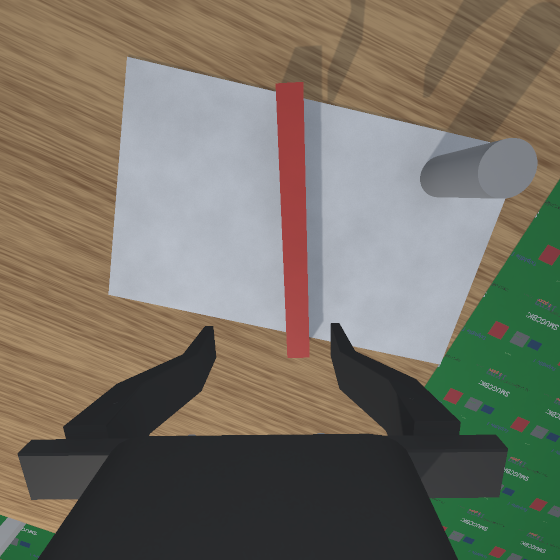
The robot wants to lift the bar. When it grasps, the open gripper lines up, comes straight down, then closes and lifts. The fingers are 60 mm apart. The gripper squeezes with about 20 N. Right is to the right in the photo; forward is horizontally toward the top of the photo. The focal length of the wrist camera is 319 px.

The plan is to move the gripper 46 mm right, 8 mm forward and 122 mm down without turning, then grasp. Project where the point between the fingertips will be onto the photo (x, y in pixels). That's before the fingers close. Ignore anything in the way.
[331, 270]

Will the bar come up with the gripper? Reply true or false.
false

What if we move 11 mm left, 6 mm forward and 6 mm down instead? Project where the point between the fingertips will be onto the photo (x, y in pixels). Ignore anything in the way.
[251, 325]

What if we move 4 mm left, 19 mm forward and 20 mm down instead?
[266, 293]

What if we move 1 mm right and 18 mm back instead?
[273, 372]

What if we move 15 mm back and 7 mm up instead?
[271, 374]
